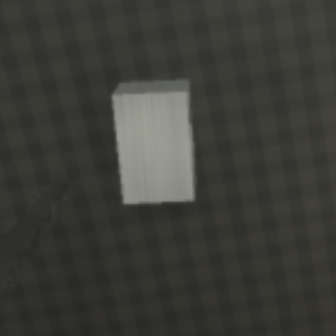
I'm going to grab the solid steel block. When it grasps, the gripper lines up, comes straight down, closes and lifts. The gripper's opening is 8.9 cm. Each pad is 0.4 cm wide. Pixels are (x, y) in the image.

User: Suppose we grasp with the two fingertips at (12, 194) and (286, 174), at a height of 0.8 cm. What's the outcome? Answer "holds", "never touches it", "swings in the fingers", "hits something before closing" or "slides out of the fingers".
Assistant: holds
